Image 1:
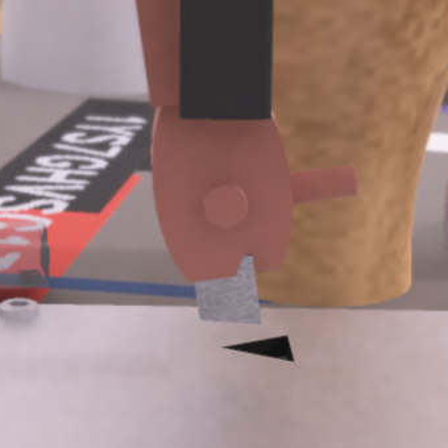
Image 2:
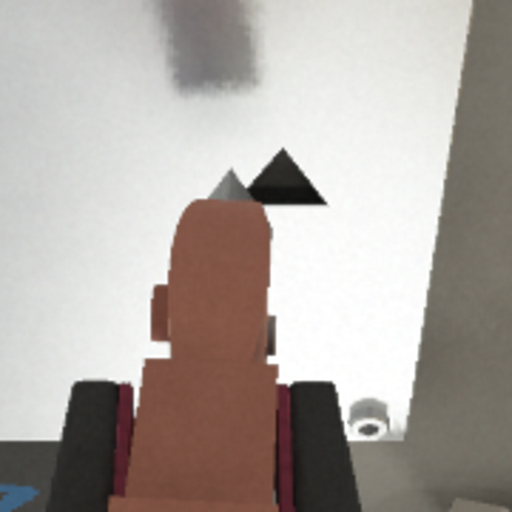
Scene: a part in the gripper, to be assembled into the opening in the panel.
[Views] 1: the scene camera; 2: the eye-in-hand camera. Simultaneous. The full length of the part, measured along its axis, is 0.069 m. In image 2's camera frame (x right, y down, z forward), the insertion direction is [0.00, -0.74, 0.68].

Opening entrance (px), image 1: (267, 347)
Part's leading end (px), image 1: (239, 314)
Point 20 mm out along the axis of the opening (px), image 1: (274, 206)
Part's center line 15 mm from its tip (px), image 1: (225, 208)
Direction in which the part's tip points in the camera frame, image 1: [0.09, 0.95, 0.31]
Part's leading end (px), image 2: (230, 204)
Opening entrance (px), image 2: (281, 187)
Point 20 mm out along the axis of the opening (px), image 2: (286, 333)
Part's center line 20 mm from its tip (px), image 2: (218, 335)
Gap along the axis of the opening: 6.5 mm
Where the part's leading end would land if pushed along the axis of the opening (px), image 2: (230, 159)
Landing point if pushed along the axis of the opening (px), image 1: (237, 361)
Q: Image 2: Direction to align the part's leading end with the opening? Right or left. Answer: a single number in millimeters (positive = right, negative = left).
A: +5.5
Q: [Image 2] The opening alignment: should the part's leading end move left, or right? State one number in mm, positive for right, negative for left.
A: +5.5
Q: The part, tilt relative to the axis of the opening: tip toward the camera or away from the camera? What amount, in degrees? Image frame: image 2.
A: Away, 10°
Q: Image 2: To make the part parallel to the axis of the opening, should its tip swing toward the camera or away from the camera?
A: Toward
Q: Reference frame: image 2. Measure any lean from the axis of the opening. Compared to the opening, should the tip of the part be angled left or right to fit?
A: Left.
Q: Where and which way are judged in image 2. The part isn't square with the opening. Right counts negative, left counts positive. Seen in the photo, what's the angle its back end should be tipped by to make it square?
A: -3°
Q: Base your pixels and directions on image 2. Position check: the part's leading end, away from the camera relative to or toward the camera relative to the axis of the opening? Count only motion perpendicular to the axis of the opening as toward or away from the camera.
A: Toward
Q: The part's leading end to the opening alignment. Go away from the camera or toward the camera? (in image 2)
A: Away
